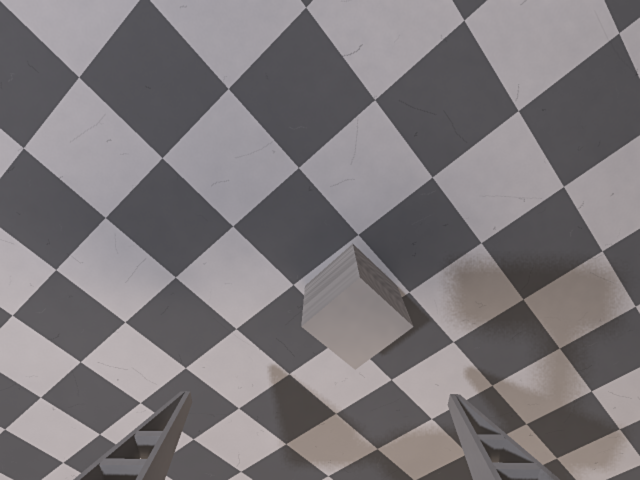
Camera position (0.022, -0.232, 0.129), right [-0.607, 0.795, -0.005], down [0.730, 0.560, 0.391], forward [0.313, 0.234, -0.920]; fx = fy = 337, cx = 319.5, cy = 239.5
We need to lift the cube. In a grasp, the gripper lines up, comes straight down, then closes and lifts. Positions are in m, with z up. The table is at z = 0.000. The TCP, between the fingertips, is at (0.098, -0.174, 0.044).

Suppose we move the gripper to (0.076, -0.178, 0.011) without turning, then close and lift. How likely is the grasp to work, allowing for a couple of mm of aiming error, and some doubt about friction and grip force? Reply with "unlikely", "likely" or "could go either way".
likely

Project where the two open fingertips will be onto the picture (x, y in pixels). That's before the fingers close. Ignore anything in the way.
(238, 295) and (454, 298)

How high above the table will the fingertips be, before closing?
0.011 m

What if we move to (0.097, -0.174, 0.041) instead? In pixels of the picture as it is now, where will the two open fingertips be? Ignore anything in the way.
(196, 387) and (449, 389)

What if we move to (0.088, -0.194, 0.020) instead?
(179, 307) and (409, 309)
